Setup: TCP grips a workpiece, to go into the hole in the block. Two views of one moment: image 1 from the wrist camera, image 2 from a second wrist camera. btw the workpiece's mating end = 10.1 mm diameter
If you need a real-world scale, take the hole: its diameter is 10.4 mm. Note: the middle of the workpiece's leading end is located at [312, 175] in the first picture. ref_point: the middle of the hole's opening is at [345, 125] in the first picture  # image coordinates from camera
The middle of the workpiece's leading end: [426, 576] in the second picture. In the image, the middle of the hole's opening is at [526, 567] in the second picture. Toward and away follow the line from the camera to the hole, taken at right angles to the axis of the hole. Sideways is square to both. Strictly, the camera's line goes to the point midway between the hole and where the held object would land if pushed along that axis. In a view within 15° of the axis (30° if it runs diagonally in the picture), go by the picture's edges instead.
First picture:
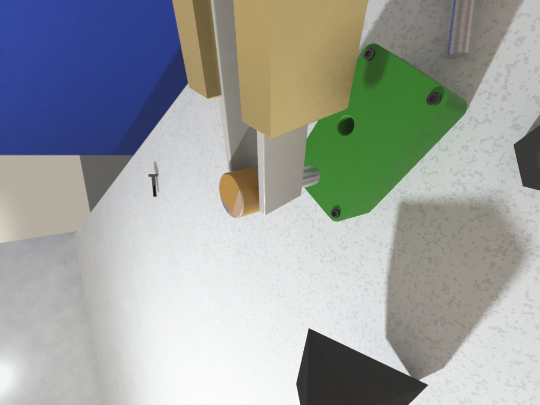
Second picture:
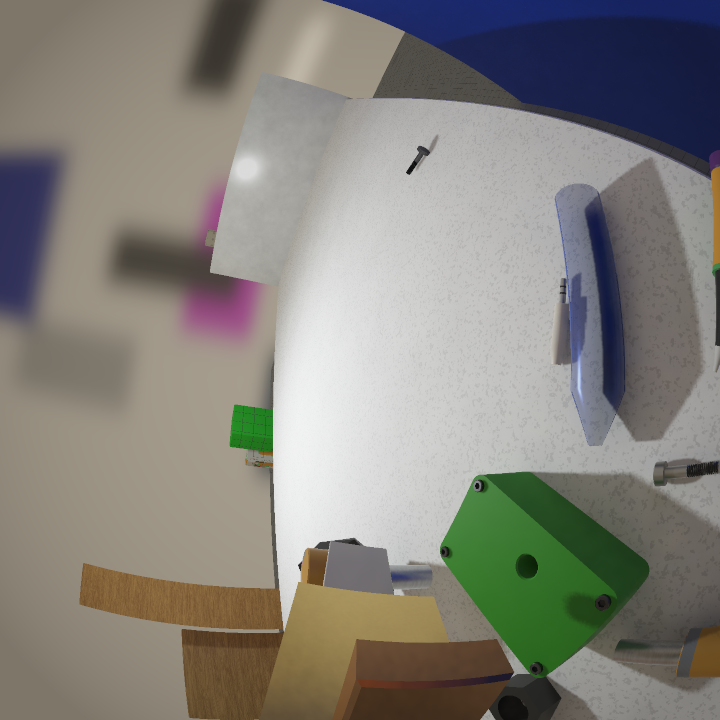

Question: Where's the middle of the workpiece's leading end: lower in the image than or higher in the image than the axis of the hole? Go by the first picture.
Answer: lower
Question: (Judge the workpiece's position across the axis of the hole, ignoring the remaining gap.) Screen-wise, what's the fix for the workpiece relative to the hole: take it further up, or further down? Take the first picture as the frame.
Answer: Take it further up on the screen.
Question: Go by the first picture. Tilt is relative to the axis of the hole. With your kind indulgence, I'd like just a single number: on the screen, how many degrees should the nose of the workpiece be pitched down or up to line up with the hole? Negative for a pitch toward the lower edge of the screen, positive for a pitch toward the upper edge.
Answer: -8°
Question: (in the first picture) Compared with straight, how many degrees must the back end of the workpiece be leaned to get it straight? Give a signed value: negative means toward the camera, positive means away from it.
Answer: -6°
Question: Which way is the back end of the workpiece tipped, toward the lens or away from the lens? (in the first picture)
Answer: Away from the lens
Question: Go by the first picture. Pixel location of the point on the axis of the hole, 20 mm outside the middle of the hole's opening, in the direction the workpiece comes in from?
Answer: [324, 122]
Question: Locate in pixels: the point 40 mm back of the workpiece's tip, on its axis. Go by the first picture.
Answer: [246, 191]
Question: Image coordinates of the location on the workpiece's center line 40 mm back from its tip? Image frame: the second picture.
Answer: [327, 574]
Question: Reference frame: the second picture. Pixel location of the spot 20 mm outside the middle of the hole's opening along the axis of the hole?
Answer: [492, 579]
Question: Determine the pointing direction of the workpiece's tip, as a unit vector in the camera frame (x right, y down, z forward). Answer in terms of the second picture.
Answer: [0.96, 0.21, 0.20]
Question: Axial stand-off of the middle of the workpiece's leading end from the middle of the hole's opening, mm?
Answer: 29.8 mm
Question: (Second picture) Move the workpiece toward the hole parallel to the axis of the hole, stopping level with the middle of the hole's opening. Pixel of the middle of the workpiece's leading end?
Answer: [480, 564]
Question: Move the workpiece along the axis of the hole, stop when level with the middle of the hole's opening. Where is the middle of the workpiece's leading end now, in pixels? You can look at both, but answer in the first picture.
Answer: [344, 172]
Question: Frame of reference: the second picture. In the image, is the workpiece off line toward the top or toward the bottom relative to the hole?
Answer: Toward the top
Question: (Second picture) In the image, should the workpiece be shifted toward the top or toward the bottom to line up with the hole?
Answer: Toward the bottom
